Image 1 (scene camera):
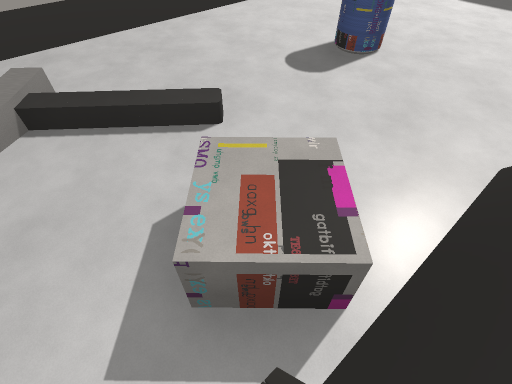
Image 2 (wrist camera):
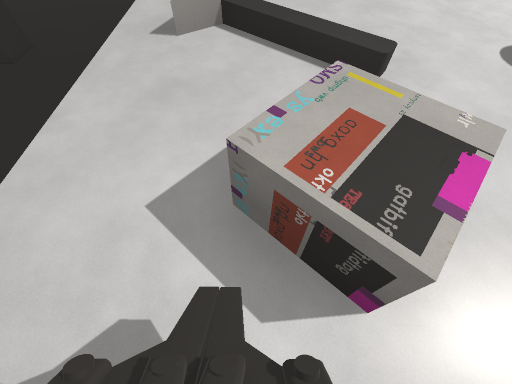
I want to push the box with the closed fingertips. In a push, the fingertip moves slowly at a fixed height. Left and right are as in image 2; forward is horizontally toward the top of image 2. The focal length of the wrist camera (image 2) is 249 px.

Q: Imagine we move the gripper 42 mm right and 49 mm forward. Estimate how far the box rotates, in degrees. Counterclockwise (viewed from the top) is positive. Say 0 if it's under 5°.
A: 0

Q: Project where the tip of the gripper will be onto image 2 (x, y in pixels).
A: [324, 195]
